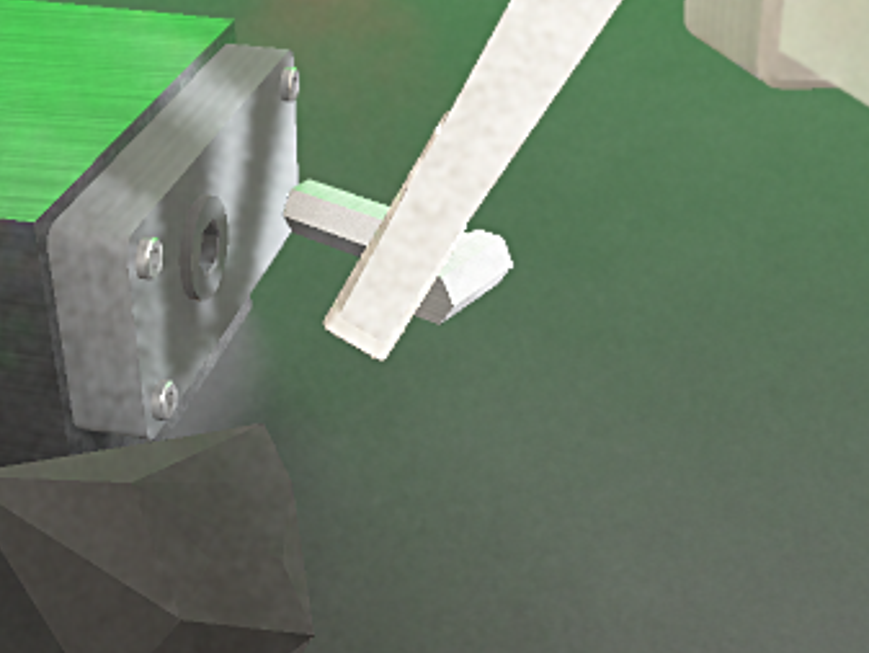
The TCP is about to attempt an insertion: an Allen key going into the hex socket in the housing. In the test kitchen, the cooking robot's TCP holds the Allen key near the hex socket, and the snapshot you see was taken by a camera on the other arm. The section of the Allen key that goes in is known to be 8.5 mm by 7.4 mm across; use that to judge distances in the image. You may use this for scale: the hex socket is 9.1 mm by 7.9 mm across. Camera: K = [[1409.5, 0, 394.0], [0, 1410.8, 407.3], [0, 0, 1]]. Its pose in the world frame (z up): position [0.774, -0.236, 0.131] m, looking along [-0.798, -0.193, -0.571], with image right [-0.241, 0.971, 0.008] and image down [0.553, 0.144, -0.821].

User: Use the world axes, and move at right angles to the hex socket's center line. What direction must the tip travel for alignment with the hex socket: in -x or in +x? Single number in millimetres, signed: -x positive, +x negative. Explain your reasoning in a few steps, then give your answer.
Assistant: Move down in the image ≈ 8.5 mm, along [0.48, 0.00, -0.87]
Move away from the camera ≈ 9.0 mm, along [-0.87, 0.00, -0.48]
x: 8.5 × 0.48 + 9.0 × -0.87 = -3.8 mm
Answer: +3.8

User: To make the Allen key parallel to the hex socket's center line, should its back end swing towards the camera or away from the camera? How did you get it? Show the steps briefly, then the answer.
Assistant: If it were straight, the Allen key would be seen about 74° from end-on
It's seen about 55° from end-on
Its back end leans 74 - 55 = 19° towards the camera, so its tip points away from the camera
Answer: away

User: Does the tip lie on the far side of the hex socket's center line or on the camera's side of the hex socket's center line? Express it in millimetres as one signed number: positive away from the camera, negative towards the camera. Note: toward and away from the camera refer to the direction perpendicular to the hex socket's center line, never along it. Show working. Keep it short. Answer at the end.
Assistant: Tip at (297, 205), hex socket at (210, 248)
Gap along the axis ≈ 16.5 mm
Pushed straight in, it lands at (196, 192)
Its miss has a component of 19.3 px towards the camera
Scale that way ≈ 2.14 px/mm
Offset = 19.3 / 2.14 = 9.0 mm
Answer: -9.0

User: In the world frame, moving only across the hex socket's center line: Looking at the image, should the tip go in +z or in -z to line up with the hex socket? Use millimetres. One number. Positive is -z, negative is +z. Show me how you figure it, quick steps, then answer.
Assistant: Move down in the image ≈ 8.5 mm, along [0.48, 0.00, -0.87]
Move away from the camera ≈ 9.0 mm, along [-0.87, 0.00, -0.48]
z: 8.5 × -0.87 + 9.0 × -0.48 = -11.7 mm
Answer: +11.7

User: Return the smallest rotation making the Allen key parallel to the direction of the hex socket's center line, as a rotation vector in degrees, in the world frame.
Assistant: [0, 0, 22]

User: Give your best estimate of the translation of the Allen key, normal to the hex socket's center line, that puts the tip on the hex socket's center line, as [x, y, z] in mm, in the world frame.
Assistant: [-3.8, 0.0, -11.8]

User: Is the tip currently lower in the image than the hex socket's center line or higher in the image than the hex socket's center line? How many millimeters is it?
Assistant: higher, 8.5 mm

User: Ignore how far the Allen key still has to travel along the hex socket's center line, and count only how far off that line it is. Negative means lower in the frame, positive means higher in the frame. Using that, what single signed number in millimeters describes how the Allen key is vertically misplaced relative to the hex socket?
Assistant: +8.5 mm

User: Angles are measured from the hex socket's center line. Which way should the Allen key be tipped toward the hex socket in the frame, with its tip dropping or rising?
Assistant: dropping

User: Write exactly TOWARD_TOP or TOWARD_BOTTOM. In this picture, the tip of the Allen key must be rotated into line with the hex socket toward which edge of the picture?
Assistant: TOWARD_BOTTOM
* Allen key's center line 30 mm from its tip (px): (460, 262)
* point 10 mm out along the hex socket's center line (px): (268, 256)
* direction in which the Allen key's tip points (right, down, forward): [-0.81, -0.34, 0.47]
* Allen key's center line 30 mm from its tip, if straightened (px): (489, 228)
